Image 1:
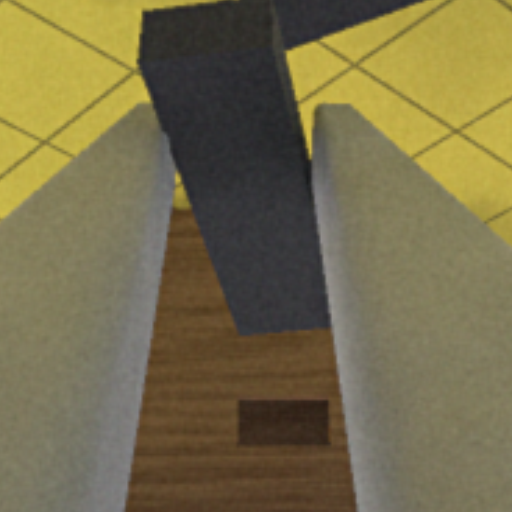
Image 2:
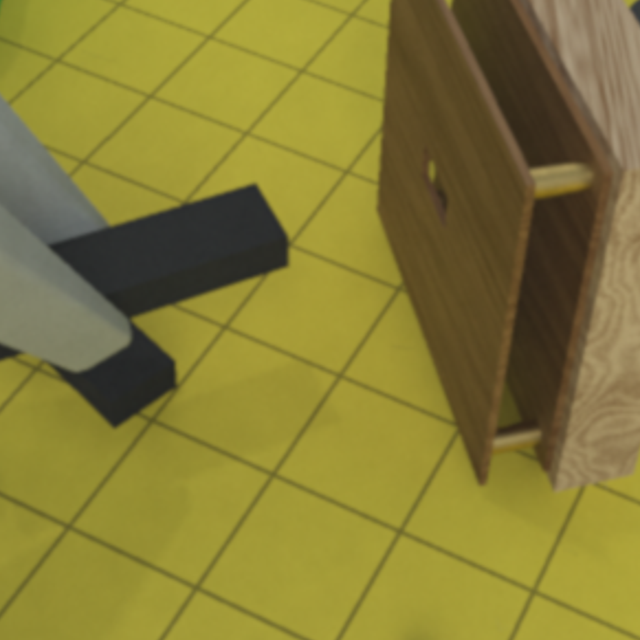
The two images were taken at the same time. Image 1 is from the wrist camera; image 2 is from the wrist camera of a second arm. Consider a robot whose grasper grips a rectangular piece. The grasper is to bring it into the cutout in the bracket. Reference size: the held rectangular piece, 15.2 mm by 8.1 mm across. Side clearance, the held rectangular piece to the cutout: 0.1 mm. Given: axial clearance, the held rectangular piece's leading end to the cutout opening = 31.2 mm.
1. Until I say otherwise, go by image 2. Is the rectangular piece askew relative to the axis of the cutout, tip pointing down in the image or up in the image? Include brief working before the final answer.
Tip at (272, 224)
30 mm back along its center line: (114, 273)
If it were straight, that would be at (107, 250)
The difference has a component of 24.1 px down in the image
At about 5.62 px/mm, that's 24.1 / 5.62 = 4.3 mm
Its tail end leans asin(4.3 / 30) = 8° that way, so its tip points up in the image
Answer: Up

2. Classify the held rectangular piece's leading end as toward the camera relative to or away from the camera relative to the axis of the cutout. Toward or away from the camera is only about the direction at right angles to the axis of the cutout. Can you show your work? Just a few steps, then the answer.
Image 2: tip at (272, 224), cutout at (434, 186)
Image 1: tip at (289, 305), cutout at (283, 420)
Let g be the gap along the axis, d the offset away from image 2's camera, and s the offset downward in image 2
s ≈ 2.2 mm
In image 2 it looks 30.7 mm out along the axis: 0.97 g + 0.25 d = 30.7
In image 1 it looks -0.3 mm across the axis (right is positive): 0.63 d - 0.78 s = -0.3
Solving: g = 31.1 mm, d = 2.2 mm
Answer: Away

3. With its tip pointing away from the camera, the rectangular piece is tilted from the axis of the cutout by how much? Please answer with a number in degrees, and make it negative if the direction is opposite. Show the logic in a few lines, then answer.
If it were straight, the rectangular piece would be seen about 82° from end-on
It's seen about 75° from end-on
Its tail end leans 82 - 75 = 7° toward the camera, so its tip points away from the camera
Answer: 7
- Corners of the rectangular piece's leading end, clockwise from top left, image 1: (239, 286), (338, 276), (342, 326), (239, 336)
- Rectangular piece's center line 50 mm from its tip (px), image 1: (223, 87)
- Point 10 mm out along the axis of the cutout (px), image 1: (285, 392)
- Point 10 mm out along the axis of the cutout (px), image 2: (383, 194)
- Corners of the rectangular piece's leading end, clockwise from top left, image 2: (256, 182), (288, 236), (288, 266), (256, 212)
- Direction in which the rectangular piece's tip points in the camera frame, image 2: [0.87, -0.27, 0.40]
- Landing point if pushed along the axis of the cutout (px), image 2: (433, 198)
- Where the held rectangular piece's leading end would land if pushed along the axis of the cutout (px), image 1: (283, 401)
